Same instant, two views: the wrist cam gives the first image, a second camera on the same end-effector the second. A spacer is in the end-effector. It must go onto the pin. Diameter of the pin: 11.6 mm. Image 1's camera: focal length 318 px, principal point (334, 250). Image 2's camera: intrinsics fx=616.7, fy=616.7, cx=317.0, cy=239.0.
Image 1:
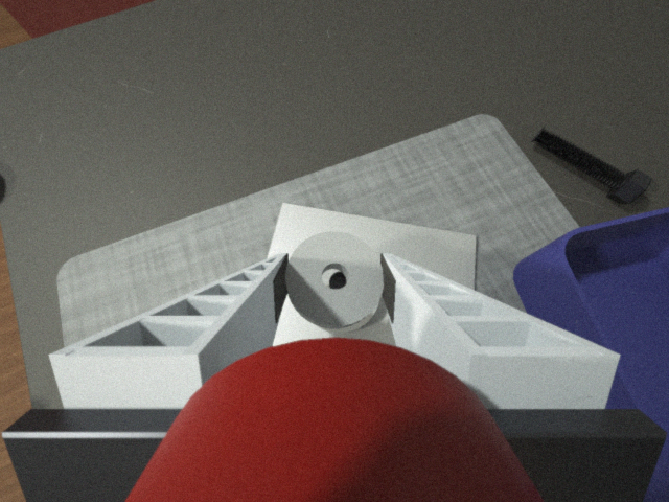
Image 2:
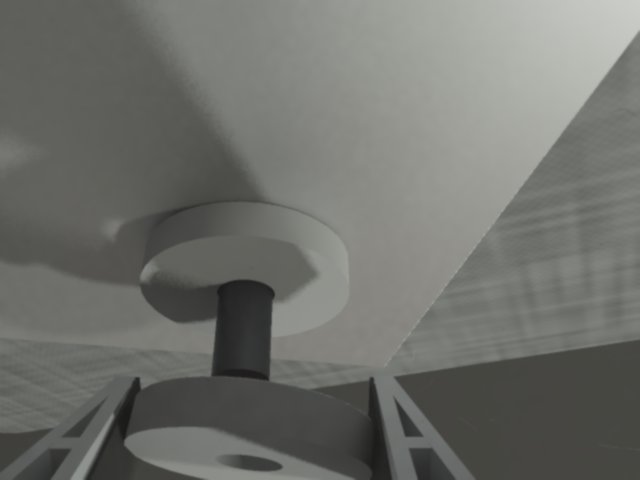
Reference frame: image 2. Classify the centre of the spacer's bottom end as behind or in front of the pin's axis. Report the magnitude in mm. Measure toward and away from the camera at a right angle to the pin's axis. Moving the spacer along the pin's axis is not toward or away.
in front, 2.1 mm

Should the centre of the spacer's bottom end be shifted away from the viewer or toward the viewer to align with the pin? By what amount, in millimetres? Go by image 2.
away, 2.1 mm

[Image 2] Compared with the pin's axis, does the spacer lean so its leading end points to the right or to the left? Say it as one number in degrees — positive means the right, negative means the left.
6

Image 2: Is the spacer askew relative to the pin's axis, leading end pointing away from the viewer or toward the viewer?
toward

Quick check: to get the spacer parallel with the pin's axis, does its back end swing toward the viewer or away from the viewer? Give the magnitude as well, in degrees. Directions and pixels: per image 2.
toward, 2°
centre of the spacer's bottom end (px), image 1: (333, 281)
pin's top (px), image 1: (340, 282)
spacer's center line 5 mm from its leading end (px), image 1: (334, 278)
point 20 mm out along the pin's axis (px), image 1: (341, 270)
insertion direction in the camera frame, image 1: [0.00, 0.35, 0.94]
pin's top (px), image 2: (240, 380)
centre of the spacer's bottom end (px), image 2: (255, 418)
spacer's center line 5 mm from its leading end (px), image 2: (251, 445)
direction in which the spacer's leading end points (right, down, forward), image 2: [0.10, -0.84, 0.53]
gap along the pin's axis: 8.2 mm
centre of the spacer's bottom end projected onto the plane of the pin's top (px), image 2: (257, 376)
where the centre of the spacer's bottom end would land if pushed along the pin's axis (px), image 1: (333, 285)

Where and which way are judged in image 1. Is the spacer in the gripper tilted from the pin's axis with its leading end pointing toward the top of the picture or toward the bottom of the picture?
down

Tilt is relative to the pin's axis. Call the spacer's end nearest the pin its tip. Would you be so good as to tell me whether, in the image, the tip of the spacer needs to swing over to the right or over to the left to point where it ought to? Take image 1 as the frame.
It needs to swing 6° over to the right.

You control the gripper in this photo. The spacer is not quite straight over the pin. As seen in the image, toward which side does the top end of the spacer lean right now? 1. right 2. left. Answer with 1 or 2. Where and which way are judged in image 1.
1
